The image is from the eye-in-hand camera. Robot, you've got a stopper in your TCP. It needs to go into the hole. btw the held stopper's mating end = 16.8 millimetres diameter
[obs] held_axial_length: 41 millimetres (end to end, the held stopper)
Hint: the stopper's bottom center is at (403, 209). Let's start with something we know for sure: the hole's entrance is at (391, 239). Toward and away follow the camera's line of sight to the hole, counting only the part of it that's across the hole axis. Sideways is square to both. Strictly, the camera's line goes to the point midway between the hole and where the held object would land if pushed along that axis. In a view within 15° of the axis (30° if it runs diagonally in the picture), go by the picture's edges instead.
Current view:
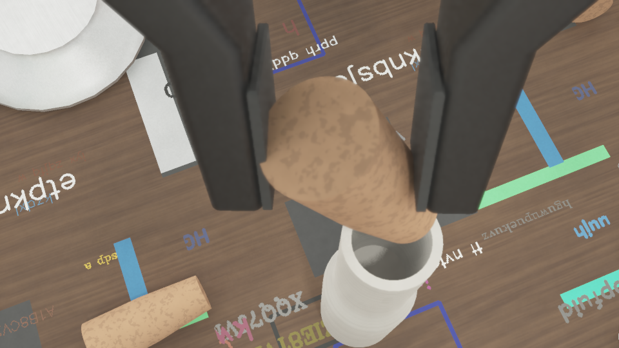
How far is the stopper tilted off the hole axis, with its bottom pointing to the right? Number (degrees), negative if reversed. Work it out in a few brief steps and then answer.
Bottom at (403, 209)
30 mm back along its center line: (346, 162)
If it were straight, that would be at (431, 151)
The difference has a component of 72.6 px to the left
At about 6.8 px/mm, that's 72.6 / 6.8 = 10.7 mm
Its tail end leans asin(10.7 / 30) = 21° that way, so its bottom points to the right
Final answer: +21
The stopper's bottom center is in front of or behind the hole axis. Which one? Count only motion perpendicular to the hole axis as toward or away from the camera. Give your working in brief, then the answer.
Bottom at (403, 209), hole at (391, 239)
Gap along the axis ≈ 15.2 mm
Pushed straight in, it lands at (394, 230)
Its miss has a component of 9.7 px away from the viewer
Scale that way ≈ 4.56 px/mm
Offset = 9.7 / 4.56 = 2.1 mm
Final answer: behind
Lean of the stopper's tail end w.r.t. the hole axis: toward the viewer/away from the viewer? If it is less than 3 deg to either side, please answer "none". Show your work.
Bottom at (403, 209)
30 mm back along its center line: (346, 162)
If it were straight, that would be at (431, 151)
The difference has a component of 38.9 px toward the viewer
At about 6.31 px/mm, that's 38.9 / 6.31 = 6.2 mm
Its tail end leans asin(6.2 / 30) = 12° that way, so its bottom points away from the viewer
Final answer: toward
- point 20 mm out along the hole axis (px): (404, 213)
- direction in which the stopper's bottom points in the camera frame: [0.41, 0.29, 0.86]
